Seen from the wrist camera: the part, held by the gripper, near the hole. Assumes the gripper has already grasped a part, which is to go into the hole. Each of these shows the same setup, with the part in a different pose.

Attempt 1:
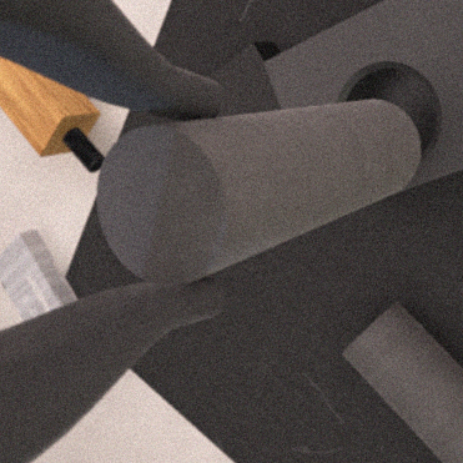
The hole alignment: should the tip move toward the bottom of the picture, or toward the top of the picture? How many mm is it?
up, 7.5 mm
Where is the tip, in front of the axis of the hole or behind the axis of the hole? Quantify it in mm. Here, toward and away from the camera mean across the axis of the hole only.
behind, 1.6 mm
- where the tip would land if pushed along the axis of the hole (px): (387,144)
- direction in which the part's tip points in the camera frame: [0.52, -0.18, 0.83]

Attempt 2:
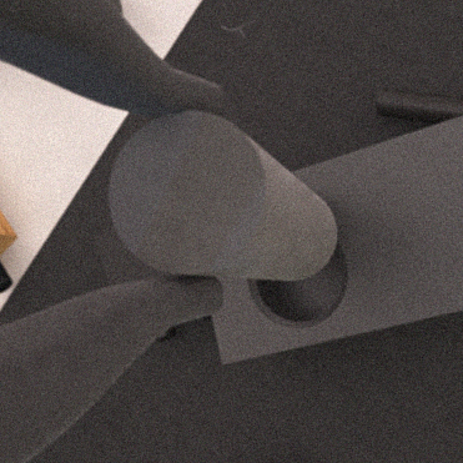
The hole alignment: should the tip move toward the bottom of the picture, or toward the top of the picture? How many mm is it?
down, 12.0 mm
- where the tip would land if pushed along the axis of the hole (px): (300,236)
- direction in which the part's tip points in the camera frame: [0.25, 0.09, 0.96]

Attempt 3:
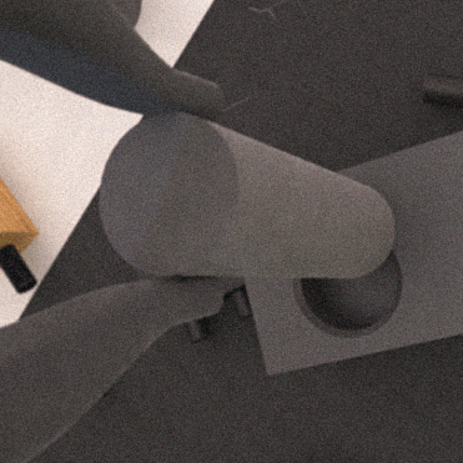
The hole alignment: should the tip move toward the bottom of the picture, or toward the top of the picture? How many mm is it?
down, 14.7 mm
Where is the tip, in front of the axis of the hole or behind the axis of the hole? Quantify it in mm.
in front, 2.0 mm
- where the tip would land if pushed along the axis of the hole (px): (348,230)
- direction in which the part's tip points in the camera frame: [0.44, 0.08, 0.89]

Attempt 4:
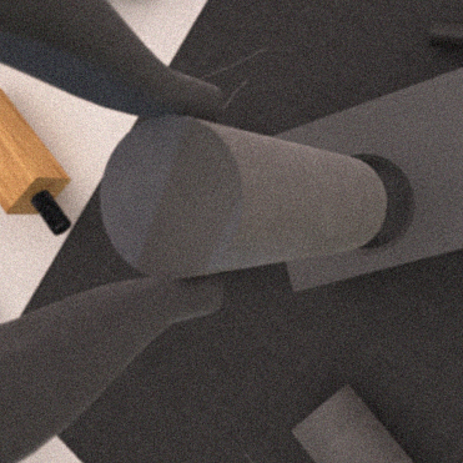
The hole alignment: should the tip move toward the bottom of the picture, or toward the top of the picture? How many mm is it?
0.0 mm
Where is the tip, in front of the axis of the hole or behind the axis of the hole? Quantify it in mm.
0.0 mm
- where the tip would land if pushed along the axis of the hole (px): (363,204)
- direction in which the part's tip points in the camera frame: [0.42, -0.01, 0.91]

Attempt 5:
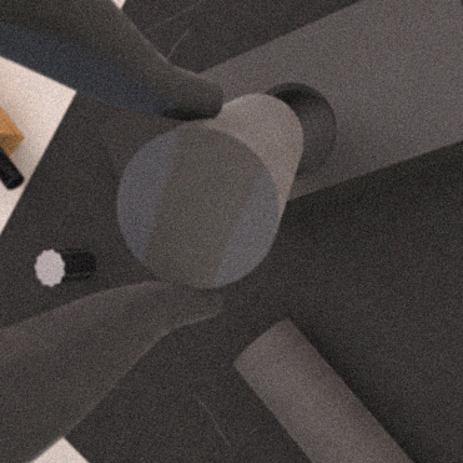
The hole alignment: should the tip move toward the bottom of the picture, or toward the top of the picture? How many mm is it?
up, 5.1 mm
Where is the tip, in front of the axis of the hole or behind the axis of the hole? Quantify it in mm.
in front, 1.9 mm
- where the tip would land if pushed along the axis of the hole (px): (290,148)
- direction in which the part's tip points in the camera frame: [0.12, -0.22, 0.97]

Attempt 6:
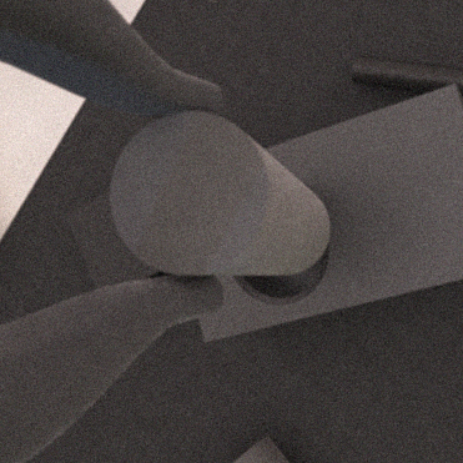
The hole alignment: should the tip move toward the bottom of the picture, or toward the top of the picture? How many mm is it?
down, 6.7 mm
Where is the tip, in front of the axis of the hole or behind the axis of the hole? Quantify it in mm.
in front, 4.1 mm
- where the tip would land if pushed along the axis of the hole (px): (288,228)
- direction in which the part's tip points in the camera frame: [0.22, 0.08, 0.97]

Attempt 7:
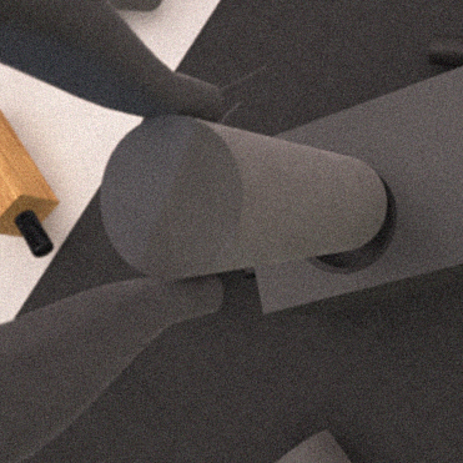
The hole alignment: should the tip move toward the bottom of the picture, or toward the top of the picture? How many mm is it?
down, 3.7 mm
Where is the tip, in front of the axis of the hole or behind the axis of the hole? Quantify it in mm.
behind, 1.3 mm
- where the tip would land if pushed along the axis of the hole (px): (342,204)
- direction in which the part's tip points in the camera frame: [0.42, -0.01, 0.91]

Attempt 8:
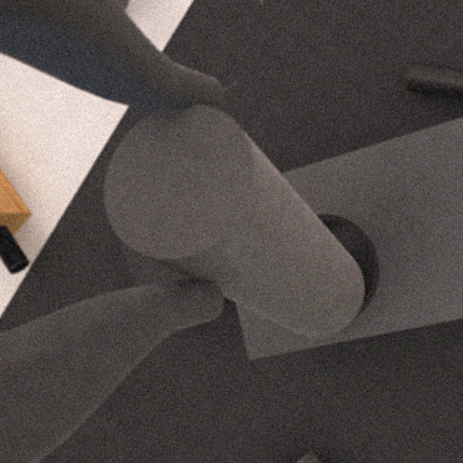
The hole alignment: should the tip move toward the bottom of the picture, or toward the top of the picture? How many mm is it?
up, 5.0 mm
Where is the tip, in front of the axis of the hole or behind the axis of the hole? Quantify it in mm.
behind, 2.2 mm
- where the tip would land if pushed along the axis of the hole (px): (322,287)
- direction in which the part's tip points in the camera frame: [0.33, 0.28, 0.90]
